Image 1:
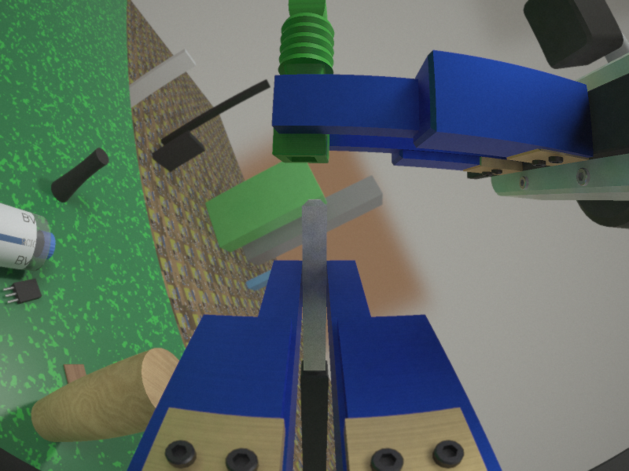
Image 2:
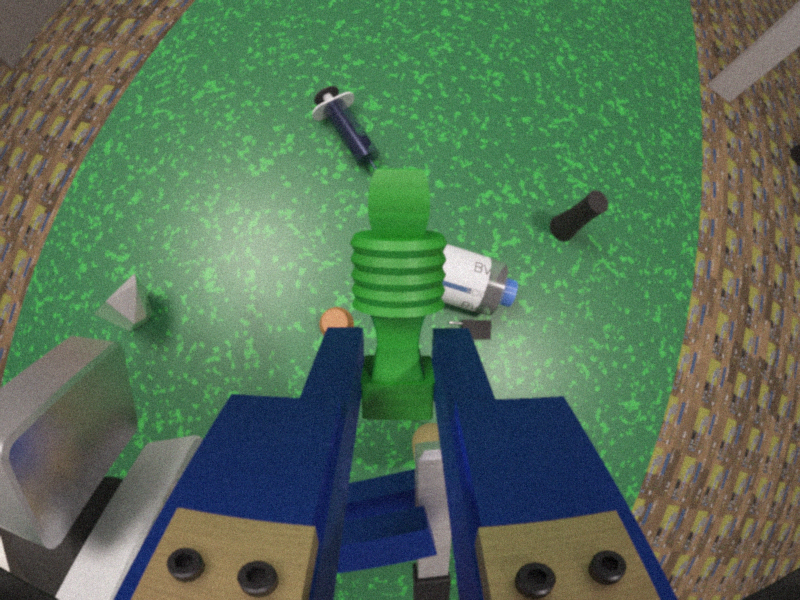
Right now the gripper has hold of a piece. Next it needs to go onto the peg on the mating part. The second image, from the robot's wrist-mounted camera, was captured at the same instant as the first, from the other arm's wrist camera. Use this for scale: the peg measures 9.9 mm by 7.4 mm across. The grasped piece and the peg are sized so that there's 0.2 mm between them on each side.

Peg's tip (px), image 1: (314, 199)
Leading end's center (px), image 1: (302, 159)
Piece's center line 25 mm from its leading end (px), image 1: (305, 77)
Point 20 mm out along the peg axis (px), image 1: (314, 135)
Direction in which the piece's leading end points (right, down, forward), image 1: [-0.03, 0.99, 0.10]
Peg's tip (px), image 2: (435, 445)
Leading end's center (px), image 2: (397, 404)
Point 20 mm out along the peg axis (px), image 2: (436, 378)
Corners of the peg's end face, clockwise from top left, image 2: (422, 442), (446, 439), (448, 448), (424, 450)
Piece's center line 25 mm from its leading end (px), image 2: (398, 311)
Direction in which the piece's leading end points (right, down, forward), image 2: [-0.01, 0.94, 0.34]
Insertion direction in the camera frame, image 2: [0.03, 0.95, 0.31]
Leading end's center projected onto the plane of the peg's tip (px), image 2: (398, 440)
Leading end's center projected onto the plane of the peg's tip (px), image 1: (302, 200)
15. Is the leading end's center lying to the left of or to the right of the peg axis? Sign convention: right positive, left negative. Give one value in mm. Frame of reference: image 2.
-9.5
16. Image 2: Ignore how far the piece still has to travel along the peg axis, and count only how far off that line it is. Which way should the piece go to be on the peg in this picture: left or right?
right
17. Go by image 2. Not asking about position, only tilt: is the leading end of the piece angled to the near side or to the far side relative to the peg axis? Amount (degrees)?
2° to the far side
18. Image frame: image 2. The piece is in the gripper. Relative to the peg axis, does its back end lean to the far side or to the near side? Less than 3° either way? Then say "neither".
neither
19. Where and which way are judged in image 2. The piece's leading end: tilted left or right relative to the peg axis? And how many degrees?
2° left
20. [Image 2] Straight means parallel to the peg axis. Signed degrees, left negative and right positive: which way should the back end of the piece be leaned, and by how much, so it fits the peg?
-2°
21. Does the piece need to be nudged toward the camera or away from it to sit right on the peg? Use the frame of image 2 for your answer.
Toward it
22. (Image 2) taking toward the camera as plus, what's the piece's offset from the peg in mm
-2.3 mm
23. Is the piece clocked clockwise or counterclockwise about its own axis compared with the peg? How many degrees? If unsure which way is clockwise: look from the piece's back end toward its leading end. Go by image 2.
5° clockwise
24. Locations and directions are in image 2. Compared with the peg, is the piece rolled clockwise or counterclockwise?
Clockwise
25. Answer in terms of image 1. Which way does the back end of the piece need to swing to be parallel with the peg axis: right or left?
Left
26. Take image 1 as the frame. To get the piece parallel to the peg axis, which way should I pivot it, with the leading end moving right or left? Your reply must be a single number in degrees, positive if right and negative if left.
2
